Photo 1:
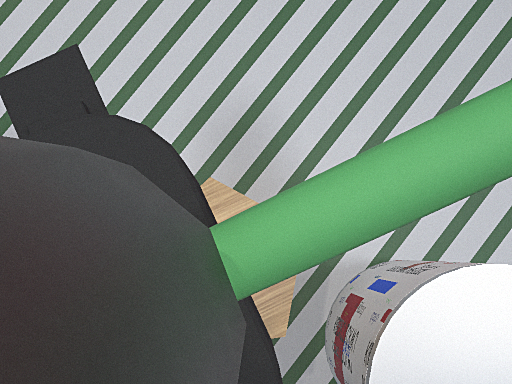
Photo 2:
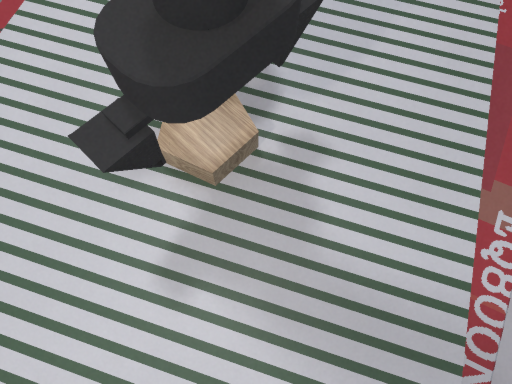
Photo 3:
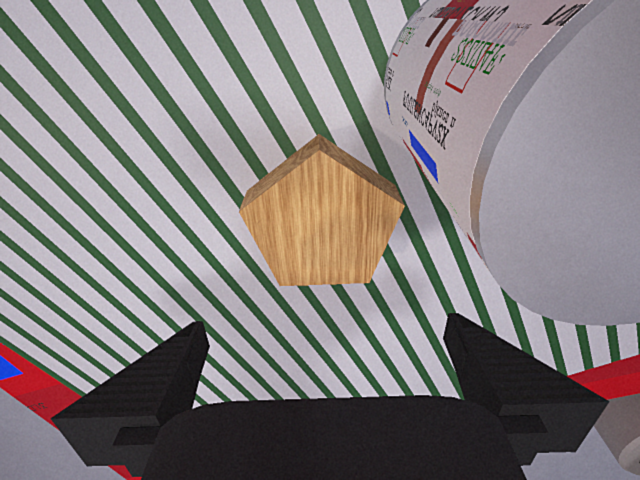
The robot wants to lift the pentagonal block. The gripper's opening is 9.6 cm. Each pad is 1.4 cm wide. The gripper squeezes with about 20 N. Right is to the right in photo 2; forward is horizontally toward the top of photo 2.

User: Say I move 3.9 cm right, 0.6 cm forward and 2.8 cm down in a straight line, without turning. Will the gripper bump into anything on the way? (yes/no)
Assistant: no
